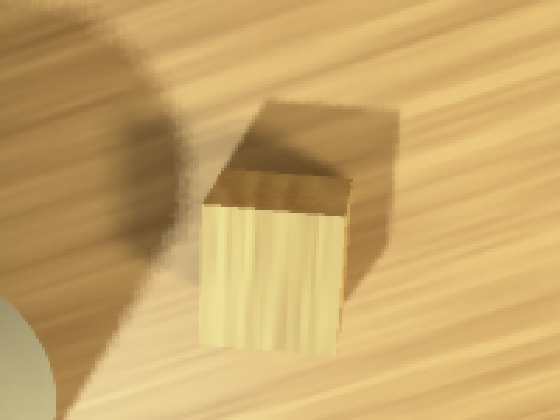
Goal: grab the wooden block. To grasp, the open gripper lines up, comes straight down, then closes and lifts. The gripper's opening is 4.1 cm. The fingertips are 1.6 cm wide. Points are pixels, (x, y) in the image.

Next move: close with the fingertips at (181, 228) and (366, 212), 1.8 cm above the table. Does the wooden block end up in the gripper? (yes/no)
yes
